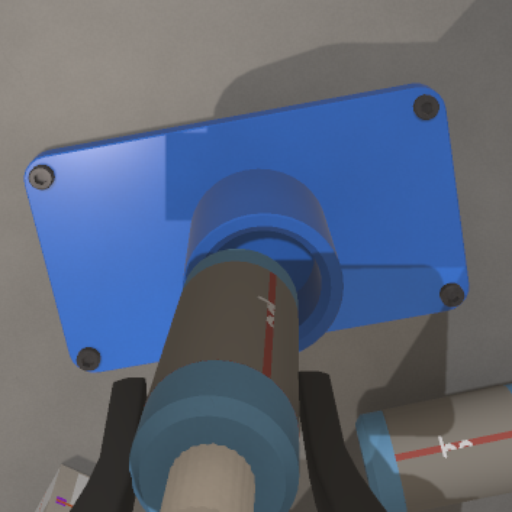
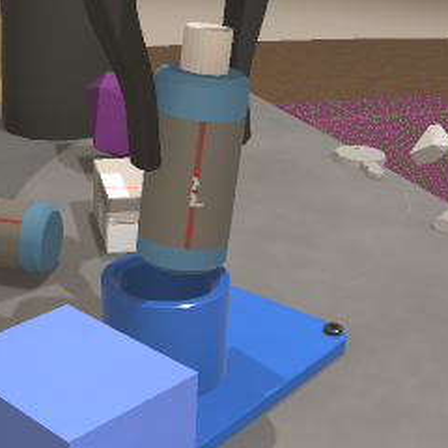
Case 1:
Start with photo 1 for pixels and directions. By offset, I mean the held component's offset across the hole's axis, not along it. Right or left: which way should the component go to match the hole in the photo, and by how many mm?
Right, 5.4 mm

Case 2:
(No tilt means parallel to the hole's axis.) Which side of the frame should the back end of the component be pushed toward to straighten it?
Right

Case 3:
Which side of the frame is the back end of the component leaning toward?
Left
